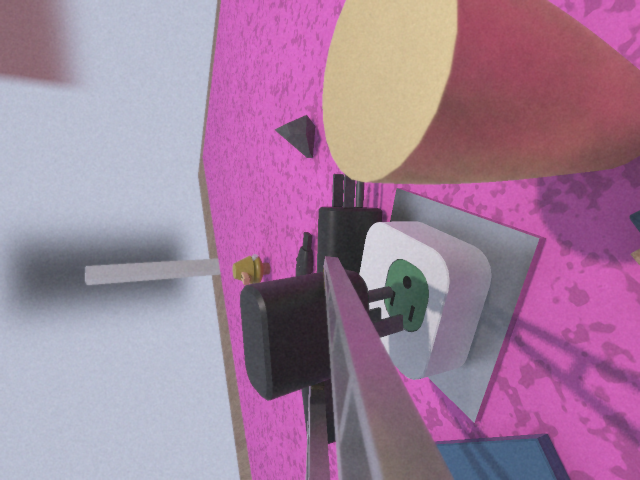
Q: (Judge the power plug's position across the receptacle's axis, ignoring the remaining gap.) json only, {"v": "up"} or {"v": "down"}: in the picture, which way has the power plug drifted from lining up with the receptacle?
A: {"v": "down"}
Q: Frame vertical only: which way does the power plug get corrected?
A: Toward the top
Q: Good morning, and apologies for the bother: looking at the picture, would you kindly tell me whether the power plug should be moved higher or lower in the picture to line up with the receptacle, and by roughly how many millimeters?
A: Higher, by 3.6 mm
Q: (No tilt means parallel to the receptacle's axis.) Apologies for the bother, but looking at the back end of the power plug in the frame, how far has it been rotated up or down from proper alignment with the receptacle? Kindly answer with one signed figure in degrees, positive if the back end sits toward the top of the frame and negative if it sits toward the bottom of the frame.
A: -4°
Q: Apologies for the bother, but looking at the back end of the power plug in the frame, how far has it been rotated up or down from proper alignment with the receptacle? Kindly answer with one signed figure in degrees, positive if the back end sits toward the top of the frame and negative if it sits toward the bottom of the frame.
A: -4°
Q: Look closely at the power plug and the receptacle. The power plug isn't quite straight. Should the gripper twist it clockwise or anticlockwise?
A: clockwise
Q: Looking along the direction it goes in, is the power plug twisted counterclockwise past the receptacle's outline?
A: Yes.
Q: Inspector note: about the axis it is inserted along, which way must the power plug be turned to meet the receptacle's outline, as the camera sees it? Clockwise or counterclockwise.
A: clockwise
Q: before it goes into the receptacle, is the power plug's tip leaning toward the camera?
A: no
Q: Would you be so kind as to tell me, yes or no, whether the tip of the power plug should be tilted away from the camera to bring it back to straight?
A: No
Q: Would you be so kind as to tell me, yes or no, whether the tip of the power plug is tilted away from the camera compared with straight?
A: Yes
